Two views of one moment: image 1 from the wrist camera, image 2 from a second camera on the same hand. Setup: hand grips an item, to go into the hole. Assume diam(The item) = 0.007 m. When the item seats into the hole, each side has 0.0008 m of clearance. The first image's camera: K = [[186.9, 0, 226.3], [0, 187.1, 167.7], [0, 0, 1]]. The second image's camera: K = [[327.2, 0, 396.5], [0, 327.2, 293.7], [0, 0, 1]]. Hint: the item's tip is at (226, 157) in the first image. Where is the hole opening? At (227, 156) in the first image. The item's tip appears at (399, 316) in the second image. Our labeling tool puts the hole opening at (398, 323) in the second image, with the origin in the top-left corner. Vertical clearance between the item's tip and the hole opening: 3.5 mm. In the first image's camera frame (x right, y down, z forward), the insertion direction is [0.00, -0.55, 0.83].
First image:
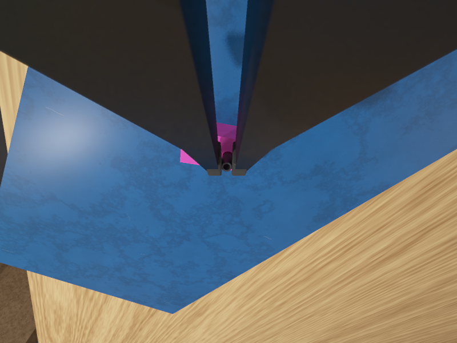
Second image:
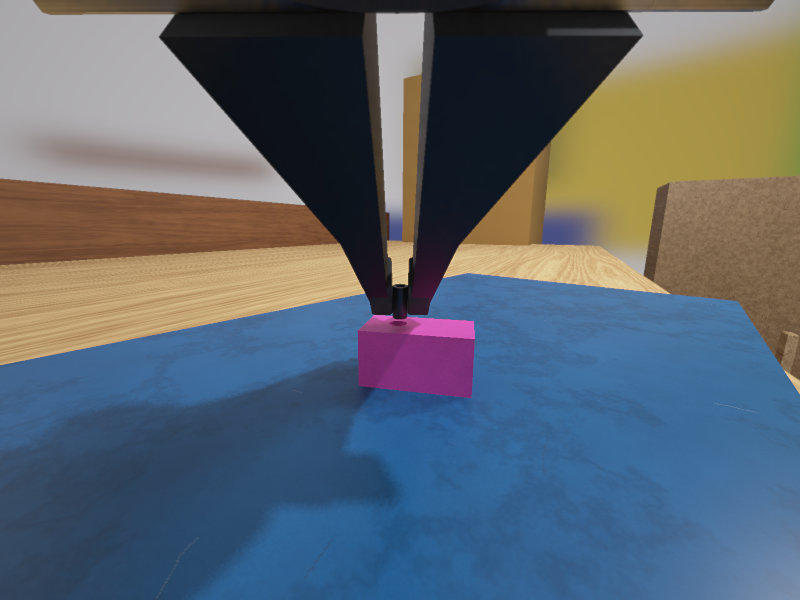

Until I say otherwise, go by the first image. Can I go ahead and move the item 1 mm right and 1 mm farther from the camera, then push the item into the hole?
No. Tilt the item's rear end 6 degrees farther from the camera, pivoting on its tip. Then make that move, and push it straight in.
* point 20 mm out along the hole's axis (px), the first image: (228, 171)
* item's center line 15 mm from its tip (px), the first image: (226, 166)
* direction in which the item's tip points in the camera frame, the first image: [0.01, -0.46, 0.89]
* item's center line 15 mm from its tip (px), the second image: (400, 285)
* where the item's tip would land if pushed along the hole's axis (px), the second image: (399, 323)
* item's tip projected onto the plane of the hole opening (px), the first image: (226, 155)
